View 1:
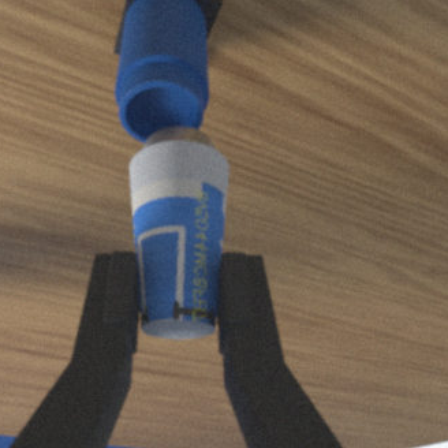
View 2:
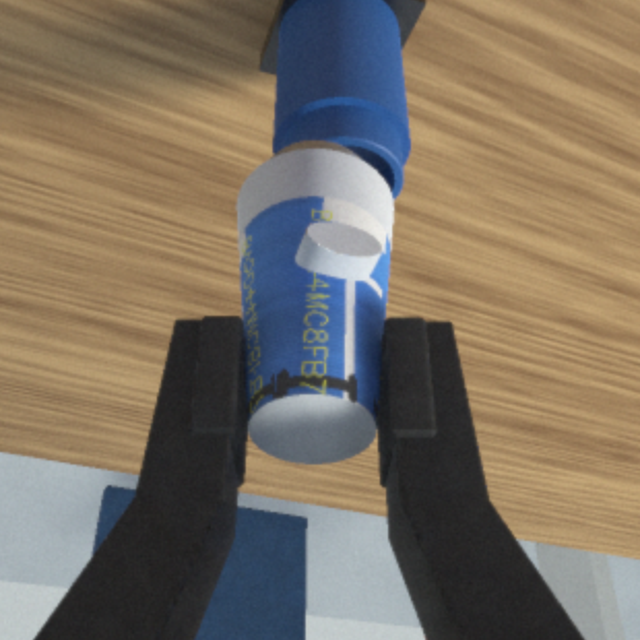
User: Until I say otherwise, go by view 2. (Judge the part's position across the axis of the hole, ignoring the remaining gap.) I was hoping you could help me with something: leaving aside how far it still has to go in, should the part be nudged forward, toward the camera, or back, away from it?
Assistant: back

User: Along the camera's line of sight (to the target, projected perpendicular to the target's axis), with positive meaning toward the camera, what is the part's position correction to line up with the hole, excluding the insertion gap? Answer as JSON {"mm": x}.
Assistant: {"mm": -6.9}

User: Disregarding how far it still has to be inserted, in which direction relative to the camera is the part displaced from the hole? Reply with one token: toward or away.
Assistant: toward

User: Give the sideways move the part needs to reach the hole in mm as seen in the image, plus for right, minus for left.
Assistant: +5.3 mm

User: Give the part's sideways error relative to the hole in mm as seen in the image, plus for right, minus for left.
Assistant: -5.3 mm

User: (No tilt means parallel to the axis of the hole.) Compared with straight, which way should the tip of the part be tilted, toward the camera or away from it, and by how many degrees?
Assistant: Toward the camera, 8°

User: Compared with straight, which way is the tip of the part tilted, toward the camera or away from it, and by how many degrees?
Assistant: Away from the camera, 8°
